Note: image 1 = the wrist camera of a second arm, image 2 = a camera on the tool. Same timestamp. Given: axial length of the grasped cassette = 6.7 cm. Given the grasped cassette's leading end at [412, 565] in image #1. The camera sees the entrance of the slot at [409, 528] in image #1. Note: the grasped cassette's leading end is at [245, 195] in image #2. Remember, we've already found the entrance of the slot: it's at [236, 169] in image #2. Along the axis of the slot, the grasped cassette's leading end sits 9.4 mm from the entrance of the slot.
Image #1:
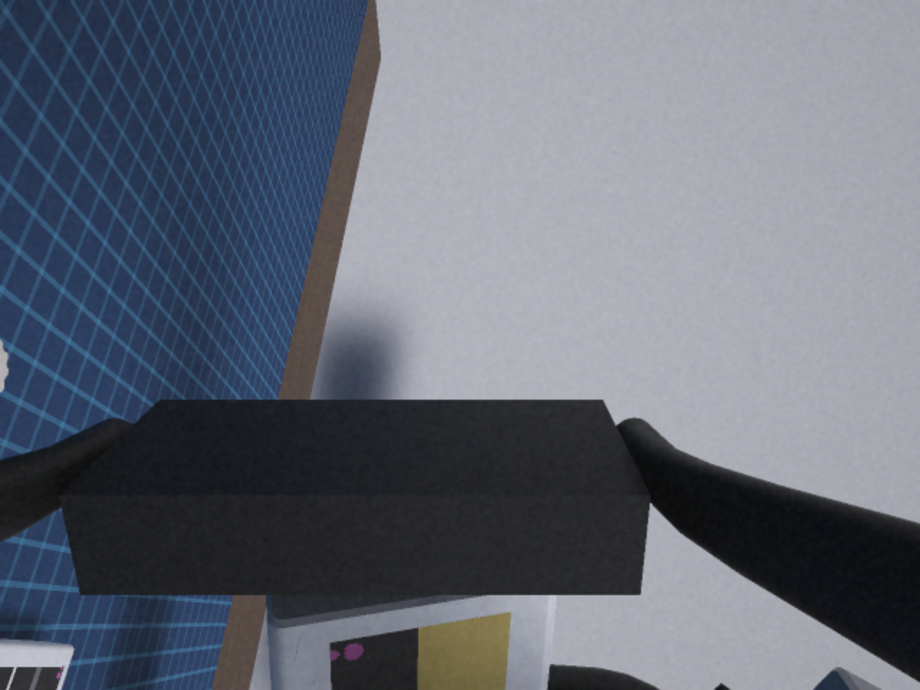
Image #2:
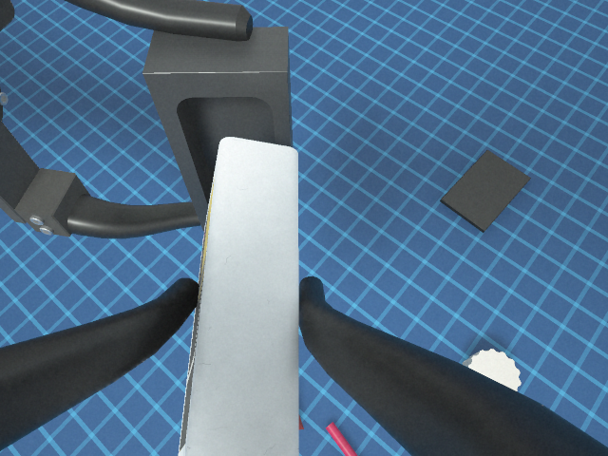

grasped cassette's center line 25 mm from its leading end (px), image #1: [410, 680]
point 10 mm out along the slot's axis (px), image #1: [410, 579]
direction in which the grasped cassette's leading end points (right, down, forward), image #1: [0.04, -0.95, -0.32]
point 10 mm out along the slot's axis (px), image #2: [234, 198]
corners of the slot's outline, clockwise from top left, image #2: [171, 97], [271, 96], [282, 219], [212, 220]
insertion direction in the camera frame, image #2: [-0.01, -0.85, 0.52]
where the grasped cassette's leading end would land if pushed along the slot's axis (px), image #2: [247, 168]
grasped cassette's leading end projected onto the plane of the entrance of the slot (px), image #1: [411, 518]

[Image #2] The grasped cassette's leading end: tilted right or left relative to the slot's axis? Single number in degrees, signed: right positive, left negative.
-0.3

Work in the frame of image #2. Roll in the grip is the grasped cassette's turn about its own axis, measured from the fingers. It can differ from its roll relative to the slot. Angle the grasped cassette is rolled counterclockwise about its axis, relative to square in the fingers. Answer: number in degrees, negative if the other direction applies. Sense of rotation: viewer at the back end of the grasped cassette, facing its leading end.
-15.9

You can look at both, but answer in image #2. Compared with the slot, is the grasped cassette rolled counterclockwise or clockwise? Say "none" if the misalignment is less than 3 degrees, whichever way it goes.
clockwise

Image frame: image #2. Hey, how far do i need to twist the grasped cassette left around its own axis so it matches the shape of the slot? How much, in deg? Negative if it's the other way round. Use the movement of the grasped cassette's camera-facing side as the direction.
15.9

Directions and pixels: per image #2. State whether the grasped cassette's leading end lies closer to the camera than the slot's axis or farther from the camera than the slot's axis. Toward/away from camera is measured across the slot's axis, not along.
closer

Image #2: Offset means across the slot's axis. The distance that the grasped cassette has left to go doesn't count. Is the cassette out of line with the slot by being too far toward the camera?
Yes

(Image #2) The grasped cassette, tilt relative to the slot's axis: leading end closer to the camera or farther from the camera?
closer

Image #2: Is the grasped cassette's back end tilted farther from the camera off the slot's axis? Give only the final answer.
yes
